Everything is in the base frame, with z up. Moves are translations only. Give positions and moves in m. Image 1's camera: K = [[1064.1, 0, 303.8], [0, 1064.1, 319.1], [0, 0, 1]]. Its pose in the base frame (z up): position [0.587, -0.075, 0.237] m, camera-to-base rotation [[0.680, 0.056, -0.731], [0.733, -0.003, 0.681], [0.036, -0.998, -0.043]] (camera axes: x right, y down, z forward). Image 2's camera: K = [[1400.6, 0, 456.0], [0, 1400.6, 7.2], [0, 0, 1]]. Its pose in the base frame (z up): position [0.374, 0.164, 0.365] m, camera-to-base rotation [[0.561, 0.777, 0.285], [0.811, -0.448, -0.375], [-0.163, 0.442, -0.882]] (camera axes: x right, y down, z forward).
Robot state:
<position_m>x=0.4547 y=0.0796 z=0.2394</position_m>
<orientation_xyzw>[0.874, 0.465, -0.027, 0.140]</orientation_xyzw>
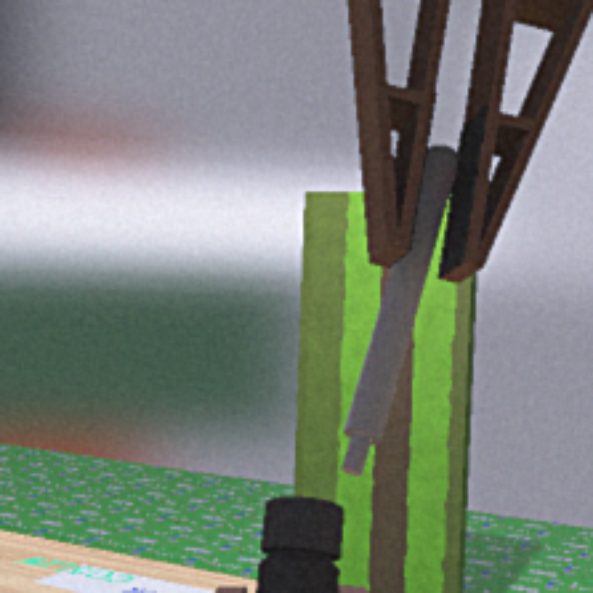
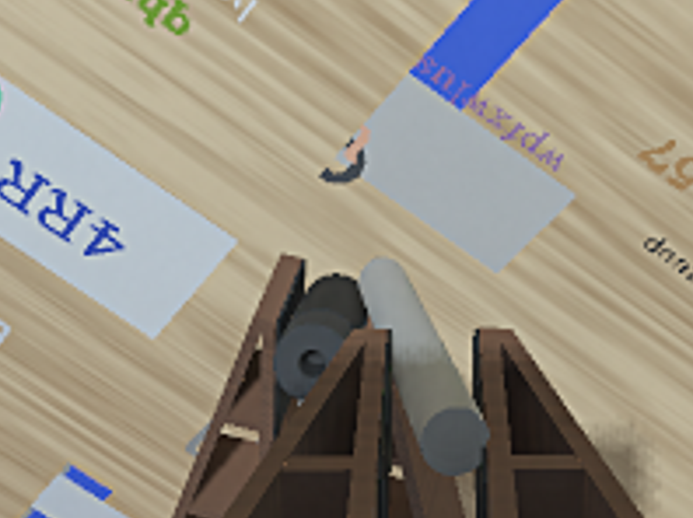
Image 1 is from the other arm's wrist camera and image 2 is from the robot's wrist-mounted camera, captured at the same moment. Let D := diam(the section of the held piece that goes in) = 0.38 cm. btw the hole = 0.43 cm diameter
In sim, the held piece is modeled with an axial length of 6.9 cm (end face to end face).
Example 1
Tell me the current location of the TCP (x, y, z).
x=0.4547 y=0.0796 z=0.2394
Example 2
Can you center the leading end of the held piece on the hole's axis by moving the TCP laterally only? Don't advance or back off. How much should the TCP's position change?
x=0.0077 y=-0.0175 z=0.0084
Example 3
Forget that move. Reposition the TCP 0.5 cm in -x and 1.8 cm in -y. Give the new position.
x=0.4497 y=0.0616 z=0.2394
